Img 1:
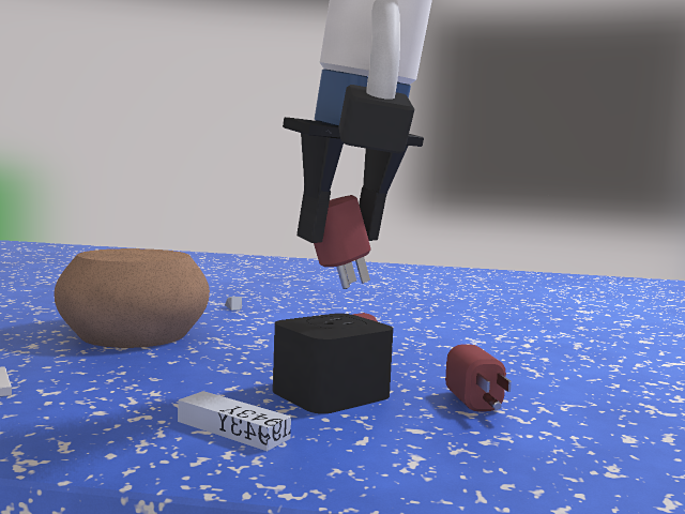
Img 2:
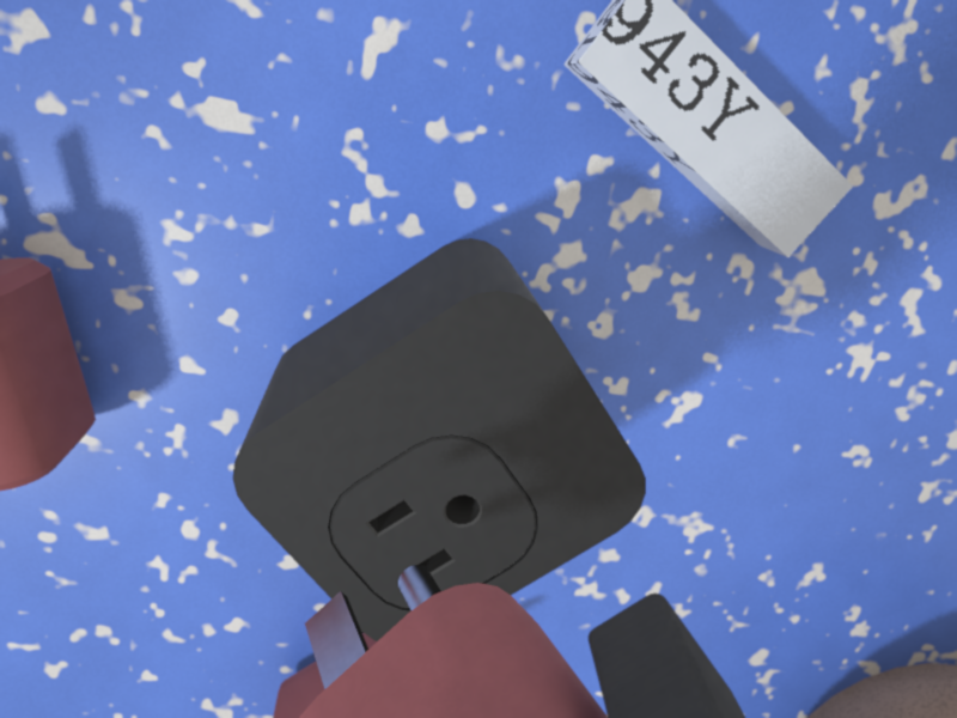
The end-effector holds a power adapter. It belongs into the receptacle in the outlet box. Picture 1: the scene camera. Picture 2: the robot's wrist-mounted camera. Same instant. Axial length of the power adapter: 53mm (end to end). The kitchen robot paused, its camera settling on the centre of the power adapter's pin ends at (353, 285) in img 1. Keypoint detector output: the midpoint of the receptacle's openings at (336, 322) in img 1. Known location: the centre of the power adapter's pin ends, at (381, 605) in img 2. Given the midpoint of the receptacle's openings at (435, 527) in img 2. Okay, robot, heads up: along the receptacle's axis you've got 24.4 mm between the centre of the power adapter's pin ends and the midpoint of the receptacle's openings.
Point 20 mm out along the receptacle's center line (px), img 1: (338, 290)
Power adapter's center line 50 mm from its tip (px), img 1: (331, 206)
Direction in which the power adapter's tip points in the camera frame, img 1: [0.27, 0.95, 0.15]
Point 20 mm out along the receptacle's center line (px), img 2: (442, 604)
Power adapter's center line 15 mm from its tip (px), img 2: (417, 681)
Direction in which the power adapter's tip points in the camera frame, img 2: [-0.42, -0.33, 0.85]
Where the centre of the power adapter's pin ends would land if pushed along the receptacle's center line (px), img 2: (384, 509)
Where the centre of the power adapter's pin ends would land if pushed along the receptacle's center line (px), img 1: (351, 323)

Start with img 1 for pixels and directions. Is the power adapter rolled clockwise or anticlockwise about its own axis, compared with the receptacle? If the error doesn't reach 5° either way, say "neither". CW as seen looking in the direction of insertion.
neither

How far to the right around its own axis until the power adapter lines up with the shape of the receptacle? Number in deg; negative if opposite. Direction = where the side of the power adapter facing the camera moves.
-2

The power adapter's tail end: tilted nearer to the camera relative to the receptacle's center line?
Yes

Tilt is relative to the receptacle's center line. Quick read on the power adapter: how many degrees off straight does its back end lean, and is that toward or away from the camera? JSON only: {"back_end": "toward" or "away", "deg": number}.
{"back_end": "toward", "deg": 2}

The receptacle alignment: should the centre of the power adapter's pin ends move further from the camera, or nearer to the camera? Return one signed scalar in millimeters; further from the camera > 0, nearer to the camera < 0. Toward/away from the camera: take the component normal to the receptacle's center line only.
3.3

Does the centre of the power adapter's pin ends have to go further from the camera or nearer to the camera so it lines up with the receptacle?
Further

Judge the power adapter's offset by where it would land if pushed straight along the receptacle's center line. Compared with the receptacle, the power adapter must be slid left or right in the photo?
Left

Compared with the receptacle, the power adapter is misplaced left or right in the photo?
Right

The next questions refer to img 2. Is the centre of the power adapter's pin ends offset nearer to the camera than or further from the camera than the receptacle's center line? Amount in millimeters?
Nearer, 4.4 mm

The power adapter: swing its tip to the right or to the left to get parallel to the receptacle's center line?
Right

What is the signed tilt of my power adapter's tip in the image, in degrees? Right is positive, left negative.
-18°
